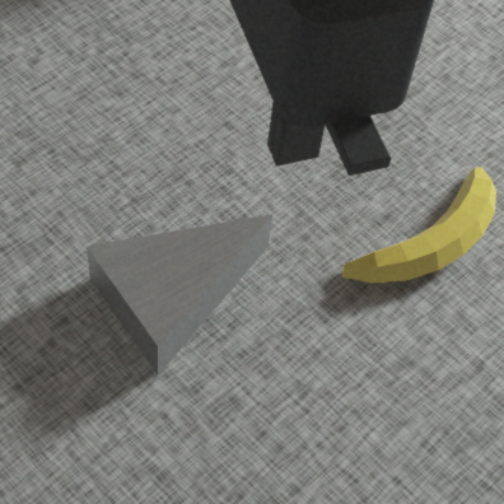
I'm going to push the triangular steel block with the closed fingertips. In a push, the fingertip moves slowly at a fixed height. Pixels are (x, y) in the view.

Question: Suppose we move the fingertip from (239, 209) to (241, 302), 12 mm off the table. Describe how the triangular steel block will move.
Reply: It slides, and turns clockwise by about 45° (seen from above).
